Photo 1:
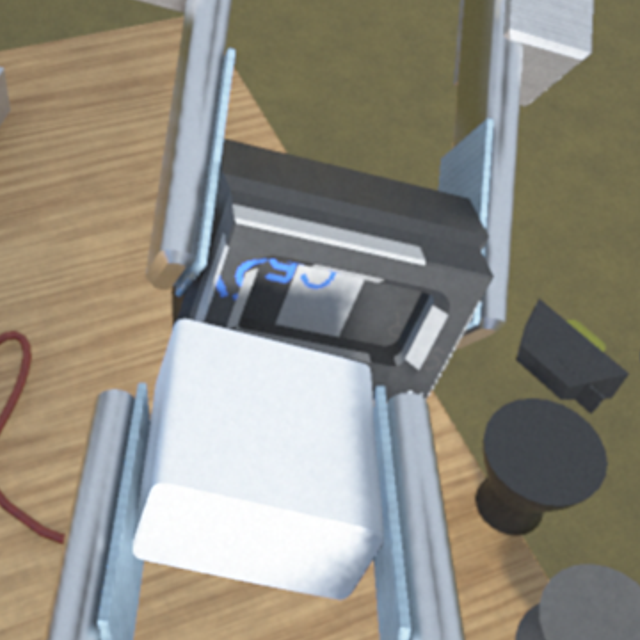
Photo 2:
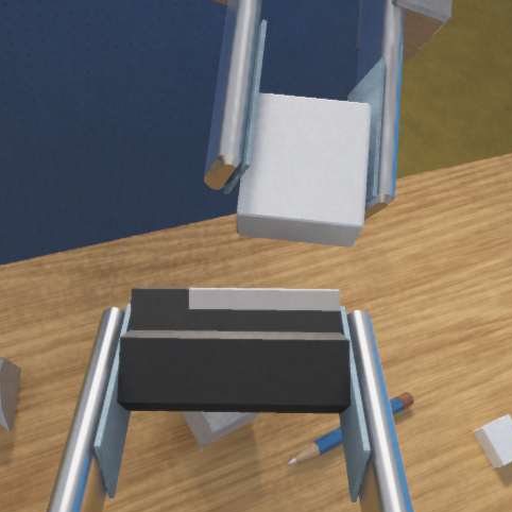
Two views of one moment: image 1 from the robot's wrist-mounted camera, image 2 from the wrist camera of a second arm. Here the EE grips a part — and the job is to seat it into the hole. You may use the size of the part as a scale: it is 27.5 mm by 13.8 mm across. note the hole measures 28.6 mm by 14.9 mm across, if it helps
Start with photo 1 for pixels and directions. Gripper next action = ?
Tilt the part's tail end 7 deg to the right, pivoting on its leading end. Shift the part 12 mm to the right and 6 mm further from the camera. Then slide it straight in.
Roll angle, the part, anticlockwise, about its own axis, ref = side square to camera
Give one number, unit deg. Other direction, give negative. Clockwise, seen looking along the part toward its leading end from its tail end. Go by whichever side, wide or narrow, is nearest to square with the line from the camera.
-16
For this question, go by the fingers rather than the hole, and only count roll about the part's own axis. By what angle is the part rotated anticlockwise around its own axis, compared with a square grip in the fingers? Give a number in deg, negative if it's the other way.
-17
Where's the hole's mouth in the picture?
(336, 323)
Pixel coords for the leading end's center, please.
(261, 376)
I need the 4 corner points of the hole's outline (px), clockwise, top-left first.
(263, 264), (441, 302), (403, 376), (234, 343)
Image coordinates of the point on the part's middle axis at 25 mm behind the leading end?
(257, 516)
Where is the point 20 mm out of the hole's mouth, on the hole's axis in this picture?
(359, 409)
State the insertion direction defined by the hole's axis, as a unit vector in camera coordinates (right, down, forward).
[-0.07, -0.64, 0.76]
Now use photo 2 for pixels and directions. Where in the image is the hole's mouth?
(236, 299)
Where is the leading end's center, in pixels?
(297, 231)
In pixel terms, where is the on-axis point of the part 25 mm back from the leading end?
(306, 131)
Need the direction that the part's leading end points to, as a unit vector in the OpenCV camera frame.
[-0.11, 0.97, -0.22]
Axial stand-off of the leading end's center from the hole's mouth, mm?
16 mm
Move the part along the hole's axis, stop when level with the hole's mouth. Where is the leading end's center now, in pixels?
(297, 300)
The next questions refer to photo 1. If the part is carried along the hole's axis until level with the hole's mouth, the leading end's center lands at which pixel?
(252, 310)
